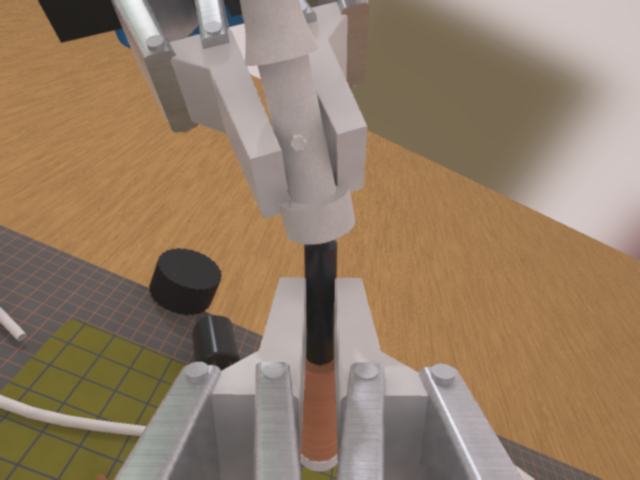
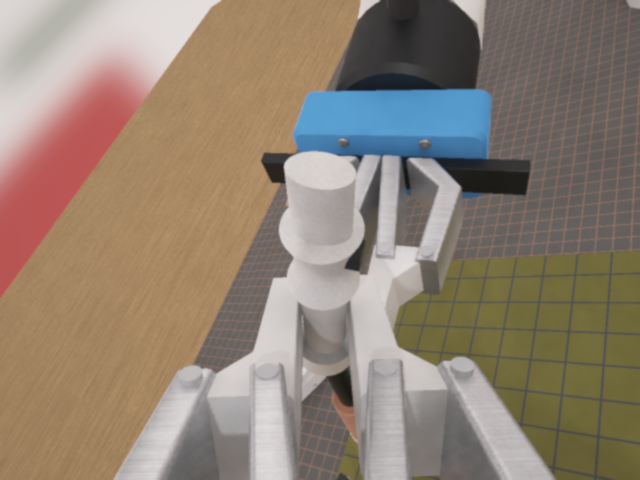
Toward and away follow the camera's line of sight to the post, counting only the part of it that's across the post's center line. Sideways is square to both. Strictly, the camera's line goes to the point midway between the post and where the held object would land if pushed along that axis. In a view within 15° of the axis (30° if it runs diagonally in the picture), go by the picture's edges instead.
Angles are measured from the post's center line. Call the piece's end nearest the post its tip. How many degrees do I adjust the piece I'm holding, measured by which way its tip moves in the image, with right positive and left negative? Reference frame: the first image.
-12°
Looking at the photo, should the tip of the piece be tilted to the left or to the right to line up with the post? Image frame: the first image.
To the left.
